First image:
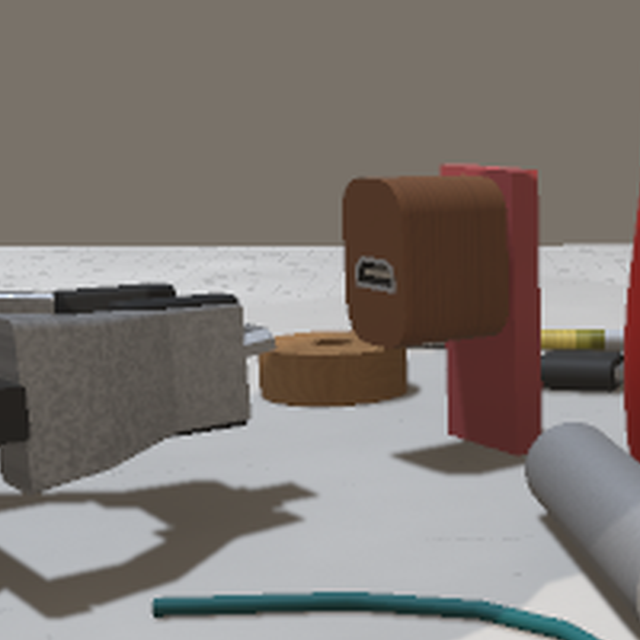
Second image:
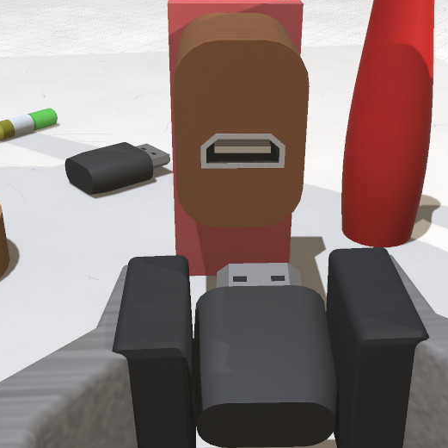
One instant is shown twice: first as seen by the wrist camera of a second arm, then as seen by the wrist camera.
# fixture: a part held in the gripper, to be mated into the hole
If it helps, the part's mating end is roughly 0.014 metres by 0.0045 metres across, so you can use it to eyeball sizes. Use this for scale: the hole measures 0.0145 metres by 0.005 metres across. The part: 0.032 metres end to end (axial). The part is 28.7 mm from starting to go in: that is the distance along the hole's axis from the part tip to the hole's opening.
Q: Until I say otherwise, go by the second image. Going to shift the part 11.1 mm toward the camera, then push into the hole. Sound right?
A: No. Tilt the part's back end 3 degrees right and 9 degrees toward the camera, pivoting on its tip. Then make that move, and guide it straight in.
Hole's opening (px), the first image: [374, 274]
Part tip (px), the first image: [260, 335]
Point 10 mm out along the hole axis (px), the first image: [334, 277]
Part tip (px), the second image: [258, 272]
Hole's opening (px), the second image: [243, 151]
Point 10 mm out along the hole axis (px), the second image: [245, 170]
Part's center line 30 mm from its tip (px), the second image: [265, 413]
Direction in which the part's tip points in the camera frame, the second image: [0.00, -0.61, 0.79]
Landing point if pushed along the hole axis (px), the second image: [248, 201]
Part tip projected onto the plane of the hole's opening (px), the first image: [379, 322]
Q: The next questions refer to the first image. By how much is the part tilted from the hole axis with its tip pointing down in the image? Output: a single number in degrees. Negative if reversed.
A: -9
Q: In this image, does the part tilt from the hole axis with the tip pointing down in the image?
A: No
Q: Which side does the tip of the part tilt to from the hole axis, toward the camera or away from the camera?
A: Toward
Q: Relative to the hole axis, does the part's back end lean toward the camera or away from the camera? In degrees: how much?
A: Away, 3 degrees
